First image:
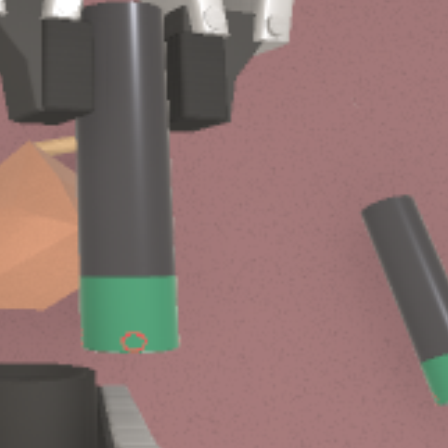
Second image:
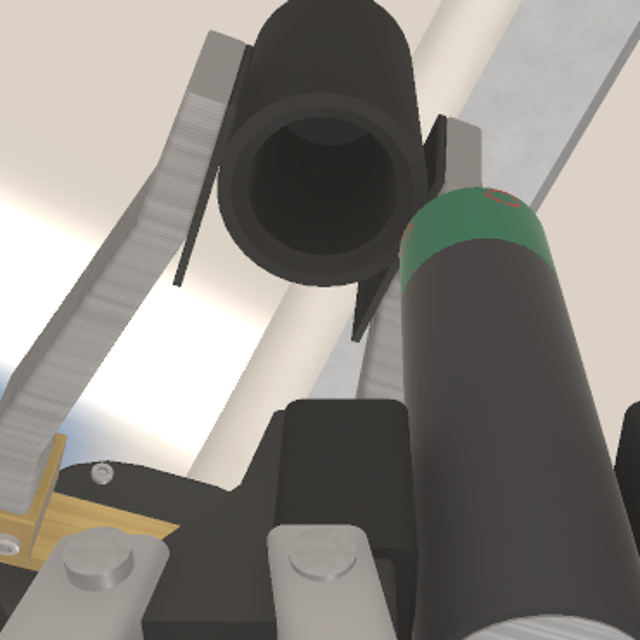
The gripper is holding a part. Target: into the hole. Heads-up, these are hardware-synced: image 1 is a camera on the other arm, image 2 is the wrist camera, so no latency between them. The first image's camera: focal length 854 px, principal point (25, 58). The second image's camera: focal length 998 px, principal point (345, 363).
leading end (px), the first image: (129, 347)
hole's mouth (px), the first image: (25, 371)
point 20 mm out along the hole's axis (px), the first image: (25, 260)
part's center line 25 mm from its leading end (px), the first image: (124, 212)
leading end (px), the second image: (472, 253)
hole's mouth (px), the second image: (322, 195)
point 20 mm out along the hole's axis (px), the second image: (316, 275)
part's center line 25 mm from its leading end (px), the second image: (490, 369)
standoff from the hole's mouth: 4 mm
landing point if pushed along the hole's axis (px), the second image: (469, 237)
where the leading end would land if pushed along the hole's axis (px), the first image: (130, 370)
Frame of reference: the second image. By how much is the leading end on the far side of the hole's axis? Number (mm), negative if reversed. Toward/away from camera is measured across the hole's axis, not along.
+7
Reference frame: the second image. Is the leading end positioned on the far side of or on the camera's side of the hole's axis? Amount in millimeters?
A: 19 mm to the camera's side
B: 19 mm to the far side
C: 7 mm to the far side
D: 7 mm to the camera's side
C
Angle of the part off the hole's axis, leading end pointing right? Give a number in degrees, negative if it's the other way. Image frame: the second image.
+1
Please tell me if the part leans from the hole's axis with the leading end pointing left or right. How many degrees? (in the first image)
1° right
